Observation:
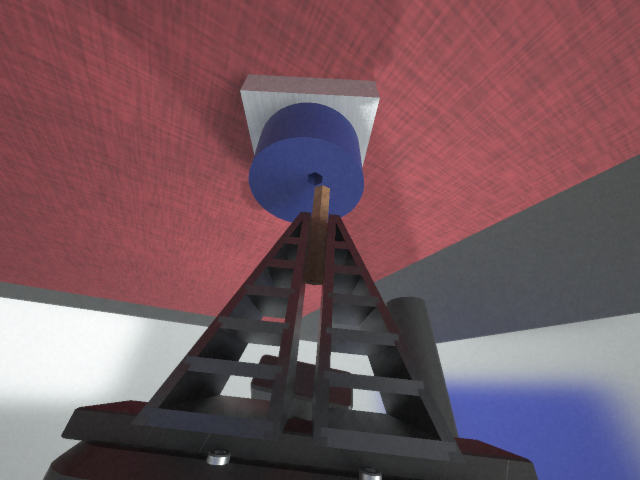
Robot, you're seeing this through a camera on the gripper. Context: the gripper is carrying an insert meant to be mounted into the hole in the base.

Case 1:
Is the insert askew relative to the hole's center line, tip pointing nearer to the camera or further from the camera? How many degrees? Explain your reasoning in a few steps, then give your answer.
If it were straight, the insert would be seen about 43° from end-on
It's seen about 55° from end-on
Its rear end leans 55 - 43 = 12° further from the camera, so its tip points nearer to the camera
=> 12° nearer

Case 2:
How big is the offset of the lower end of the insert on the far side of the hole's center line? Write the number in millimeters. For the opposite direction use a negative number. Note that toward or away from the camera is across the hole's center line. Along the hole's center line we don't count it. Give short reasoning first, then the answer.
Tip at (322, 190), hole at (314, 179)
Gap along the axis ≈ 7.8 mm
Pushed straight in, it lands at (322, 179)
Its miss has a component of 0.2 px nearer to the camera
Scale that way ≈ 1.57 px/mm
Offset = 0.2 / 1.57 = 0.1 mm
=> -0.1

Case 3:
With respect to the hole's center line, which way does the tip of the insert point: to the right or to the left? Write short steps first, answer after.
Tip at (322, 190)
30 mm back along its center line: (316, 249)
If it were straight, that would be at (320, 242)
The difference has a component of 3.6 px to the left
At about 2.44 px/mm, that's 3.6 / 2.44 = 1.5 mm
Its rear end leans asin(1.5 / 30) = 3° that way, so its tip points to the right
=> Right

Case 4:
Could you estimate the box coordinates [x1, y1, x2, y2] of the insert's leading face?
[314, 185, 329, 194]

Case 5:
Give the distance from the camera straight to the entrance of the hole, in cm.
11.4 cm

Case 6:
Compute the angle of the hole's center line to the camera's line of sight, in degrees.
41

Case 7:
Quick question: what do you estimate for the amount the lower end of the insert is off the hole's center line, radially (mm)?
3.9
